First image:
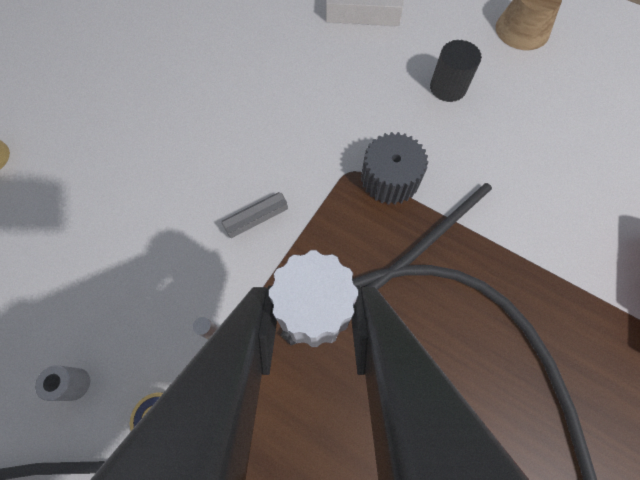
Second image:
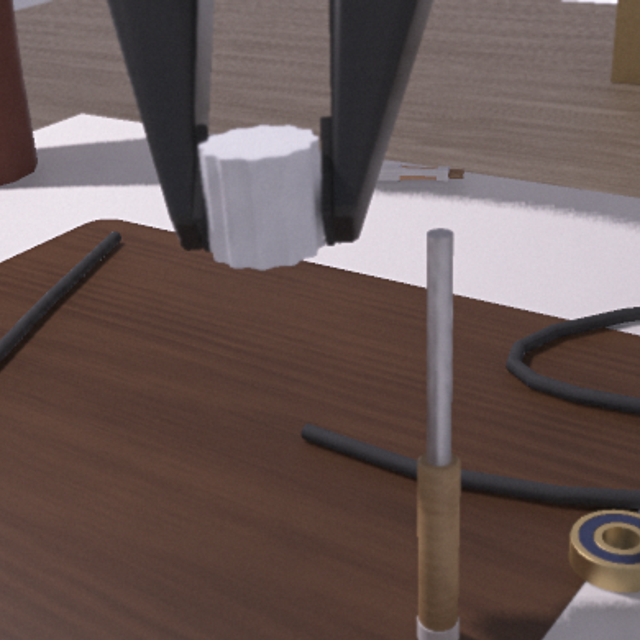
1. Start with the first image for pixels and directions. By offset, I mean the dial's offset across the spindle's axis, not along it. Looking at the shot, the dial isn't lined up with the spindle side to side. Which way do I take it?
Left
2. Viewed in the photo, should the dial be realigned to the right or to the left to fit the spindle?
Left
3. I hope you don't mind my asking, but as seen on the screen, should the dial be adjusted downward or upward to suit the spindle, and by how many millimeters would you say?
Downward, 4.8 mm
